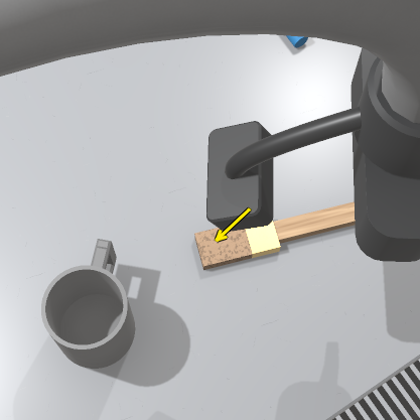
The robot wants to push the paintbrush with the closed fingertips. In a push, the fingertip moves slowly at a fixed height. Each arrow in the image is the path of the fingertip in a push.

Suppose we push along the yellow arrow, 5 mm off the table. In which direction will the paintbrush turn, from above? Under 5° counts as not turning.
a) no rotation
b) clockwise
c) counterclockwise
c
